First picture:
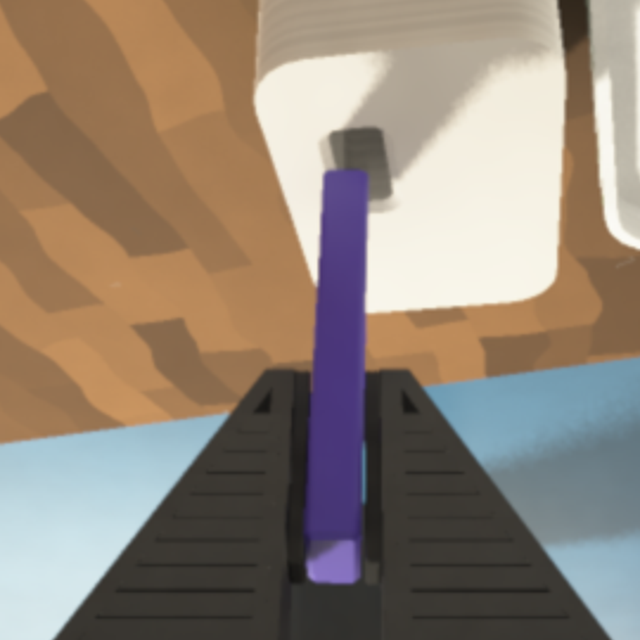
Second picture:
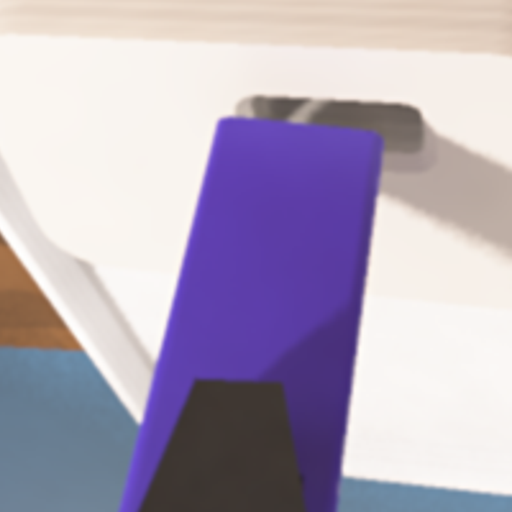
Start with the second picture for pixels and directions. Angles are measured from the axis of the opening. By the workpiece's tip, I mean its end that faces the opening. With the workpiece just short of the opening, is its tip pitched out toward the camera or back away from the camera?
Back away from the camera

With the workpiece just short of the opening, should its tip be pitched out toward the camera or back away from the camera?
Out toward the camera

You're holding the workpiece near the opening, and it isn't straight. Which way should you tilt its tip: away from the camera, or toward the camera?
toward

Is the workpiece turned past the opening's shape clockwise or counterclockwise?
clockwise

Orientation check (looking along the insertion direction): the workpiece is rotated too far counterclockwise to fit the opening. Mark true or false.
False

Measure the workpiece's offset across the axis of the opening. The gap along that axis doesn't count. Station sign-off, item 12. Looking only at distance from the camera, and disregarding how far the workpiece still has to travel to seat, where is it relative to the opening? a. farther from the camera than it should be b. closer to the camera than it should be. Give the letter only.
b

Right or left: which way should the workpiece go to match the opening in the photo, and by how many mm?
Right, 3 mm

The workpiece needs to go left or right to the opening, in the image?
Right

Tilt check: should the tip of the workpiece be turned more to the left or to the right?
right
